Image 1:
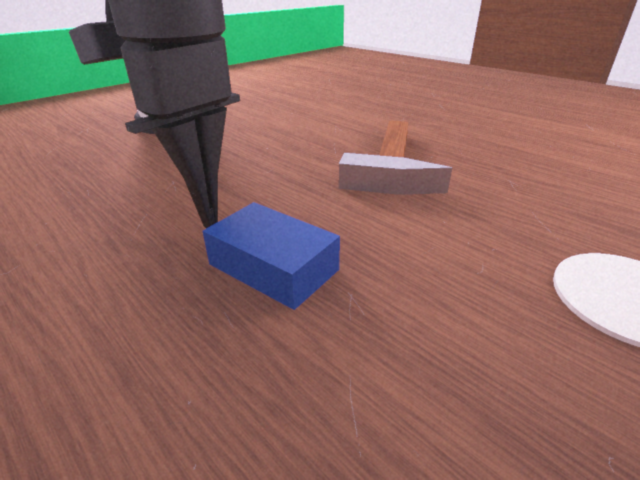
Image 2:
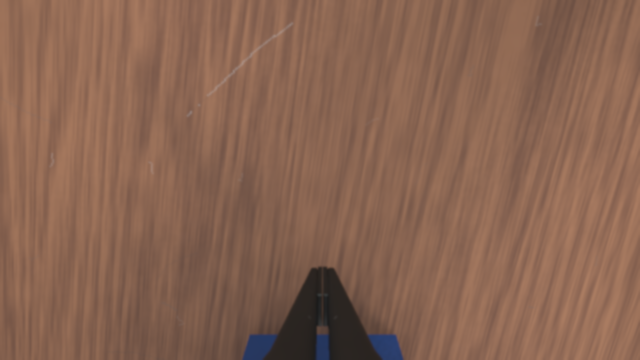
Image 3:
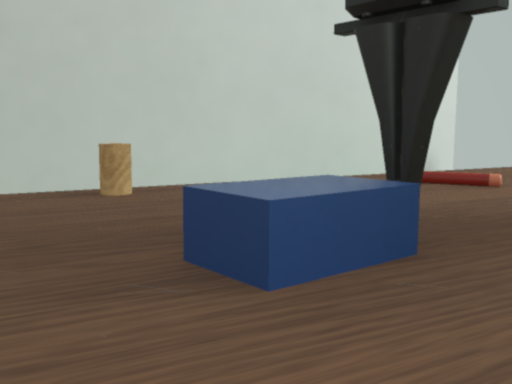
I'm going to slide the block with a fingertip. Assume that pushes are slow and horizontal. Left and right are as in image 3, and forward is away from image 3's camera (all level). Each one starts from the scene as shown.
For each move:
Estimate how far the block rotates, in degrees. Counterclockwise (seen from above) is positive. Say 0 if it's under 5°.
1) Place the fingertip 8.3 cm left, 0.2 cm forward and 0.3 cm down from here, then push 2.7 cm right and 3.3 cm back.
-7
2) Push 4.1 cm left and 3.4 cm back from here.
0
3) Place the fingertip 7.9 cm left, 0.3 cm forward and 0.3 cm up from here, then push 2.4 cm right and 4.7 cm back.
0
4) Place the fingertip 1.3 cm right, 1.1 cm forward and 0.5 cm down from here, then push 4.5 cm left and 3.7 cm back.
0
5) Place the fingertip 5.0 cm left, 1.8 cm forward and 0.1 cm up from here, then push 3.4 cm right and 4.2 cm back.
-35
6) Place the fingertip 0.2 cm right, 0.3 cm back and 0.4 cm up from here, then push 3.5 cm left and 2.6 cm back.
0
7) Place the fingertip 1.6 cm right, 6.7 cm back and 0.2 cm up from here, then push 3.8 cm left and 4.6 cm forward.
26
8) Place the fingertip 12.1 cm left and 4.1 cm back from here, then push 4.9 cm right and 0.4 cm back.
13
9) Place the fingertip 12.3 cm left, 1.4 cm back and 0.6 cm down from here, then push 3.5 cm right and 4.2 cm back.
20
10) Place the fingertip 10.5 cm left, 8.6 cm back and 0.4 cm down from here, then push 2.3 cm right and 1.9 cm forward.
0
